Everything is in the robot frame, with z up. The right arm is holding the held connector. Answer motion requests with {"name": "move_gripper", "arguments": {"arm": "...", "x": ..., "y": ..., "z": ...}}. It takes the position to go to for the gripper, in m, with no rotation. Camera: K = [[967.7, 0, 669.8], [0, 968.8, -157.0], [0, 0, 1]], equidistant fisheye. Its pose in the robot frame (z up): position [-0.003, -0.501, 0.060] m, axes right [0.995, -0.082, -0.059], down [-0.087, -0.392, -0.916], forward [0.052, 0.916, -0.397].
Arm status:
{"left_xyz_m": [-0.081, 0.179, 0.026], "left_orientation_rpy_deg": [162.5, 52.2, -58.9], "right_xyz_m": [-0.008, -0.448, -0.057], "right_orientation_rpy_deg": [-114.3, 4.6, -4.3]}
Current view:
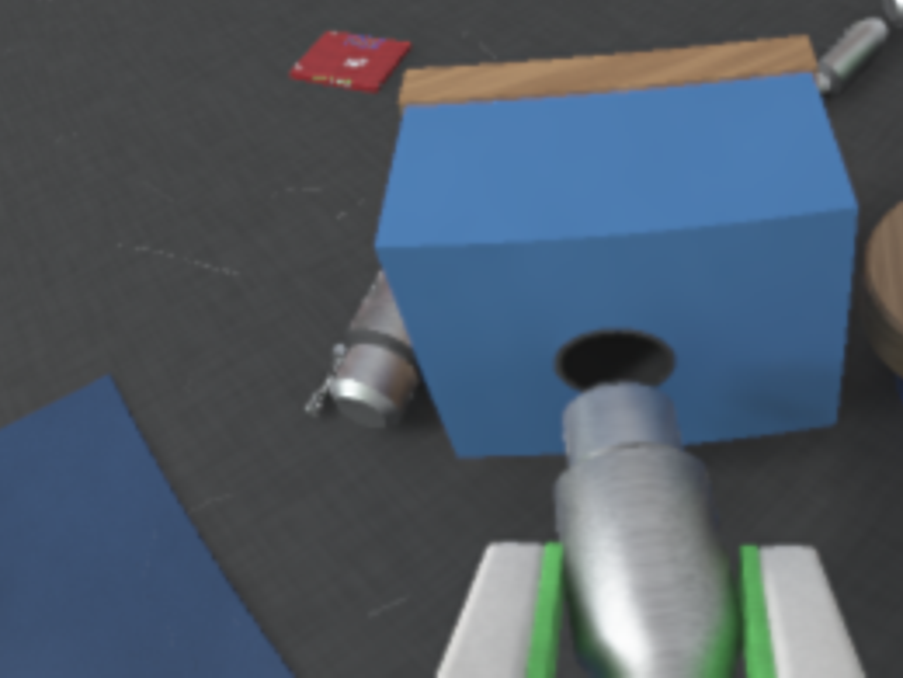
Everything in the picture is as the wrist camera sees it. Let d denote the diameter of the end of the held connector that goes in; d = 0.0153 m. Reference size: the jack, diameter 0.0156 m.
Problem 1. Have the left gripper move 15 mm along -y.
{"name": "move_gripper", "arguments": {"arm": "left", "x": -0.081, "y": 0.164, "z": 0.026}}
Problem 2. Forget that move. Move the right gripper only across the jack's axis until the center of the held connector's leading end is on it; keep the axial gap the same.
{"name": "move_gripper", "arguments": {"arm": "right", "x": -0.008, "y": -0.448, "z": -0.058}}
